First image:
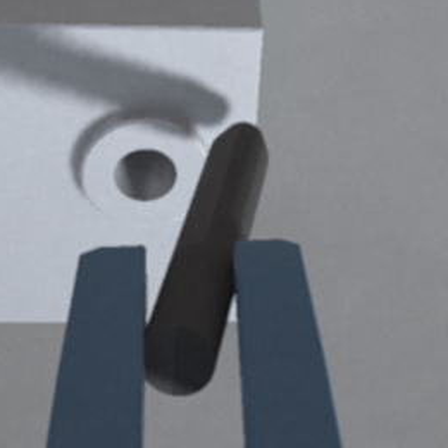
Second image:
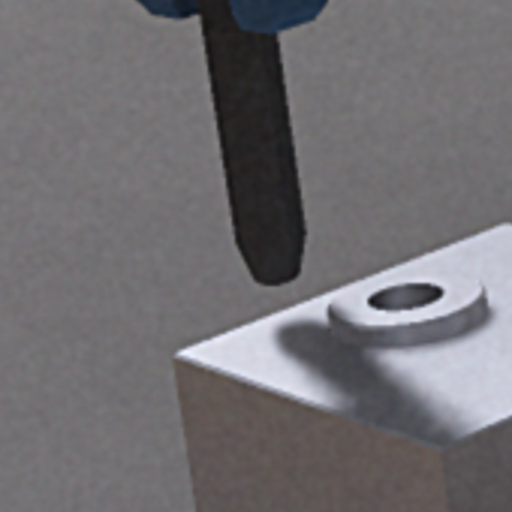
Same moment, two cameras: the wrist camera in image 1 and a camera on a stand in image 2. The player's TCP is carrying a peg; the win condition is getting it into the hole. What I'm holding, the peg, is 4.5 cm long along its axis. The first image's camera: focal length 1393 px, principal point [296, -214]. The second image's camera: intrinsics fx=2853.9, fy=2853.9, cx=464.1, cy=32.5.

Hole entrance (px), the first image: [145, 175]
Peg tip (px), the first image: [243, 140]
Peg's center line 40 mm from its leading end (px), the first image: [185, 330]
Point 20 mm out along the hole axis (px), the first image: [142, 283]
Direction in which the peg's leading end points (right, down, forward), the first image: [0.10, -0.21, 0.97]
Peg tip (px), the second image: [276, 272]
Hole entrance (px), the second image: [405, 296]
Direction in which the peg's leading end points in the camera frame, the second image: [0.10, 0.87, 0.47]
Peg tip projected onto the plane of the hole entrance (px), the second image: [279, 296]
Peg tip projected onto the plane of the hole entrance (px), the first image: [242, 127]
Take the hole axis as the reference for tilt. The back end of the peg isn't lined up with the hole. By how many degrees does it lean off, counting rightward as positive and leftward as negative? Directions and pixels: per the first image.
-11°
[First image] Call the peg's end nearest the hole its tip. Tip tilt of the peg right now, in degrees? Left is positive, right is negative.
-11°
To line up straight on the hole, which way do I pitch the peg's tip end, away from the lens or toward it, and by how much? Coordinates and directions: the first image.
Toward the lens, 9°
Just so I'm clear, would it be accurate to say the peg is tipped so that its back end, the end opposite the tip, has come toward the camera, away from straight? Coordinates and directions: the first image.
Yes
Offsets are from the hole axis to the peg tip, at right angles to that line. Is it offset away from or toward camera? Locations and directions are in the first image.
Toward
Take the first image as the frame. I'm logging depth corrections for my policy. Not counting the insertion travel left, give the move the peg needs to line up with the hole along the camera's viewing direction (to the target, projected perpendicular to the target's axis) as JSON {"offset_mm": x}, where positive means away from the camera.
{"offset_mm": 6.4}
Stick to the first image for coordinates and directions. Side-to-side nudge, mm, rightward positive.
-12.4 mm
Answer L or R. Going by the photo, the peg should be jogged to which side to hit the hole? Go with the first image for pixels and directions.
L
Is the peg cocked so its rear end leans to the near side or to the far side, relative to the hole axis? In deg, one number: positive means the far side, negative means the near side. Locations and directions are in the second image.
-14
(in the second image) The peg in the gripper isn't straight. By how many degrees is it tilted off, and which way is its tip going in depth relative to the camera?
14°, tip away from the camera
